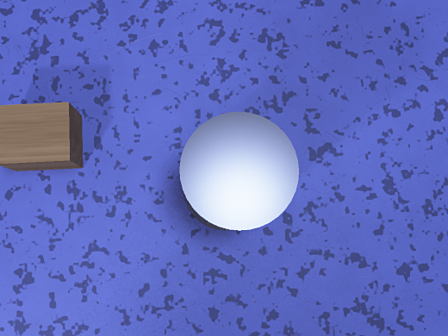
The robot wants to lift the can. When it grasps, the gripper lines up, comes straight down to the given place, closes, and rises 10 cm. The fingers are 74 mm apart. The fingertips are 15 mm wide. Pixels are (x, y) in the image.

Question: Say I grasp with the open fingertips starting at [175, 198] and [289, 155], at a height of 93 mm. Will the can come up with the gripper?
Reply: Yes
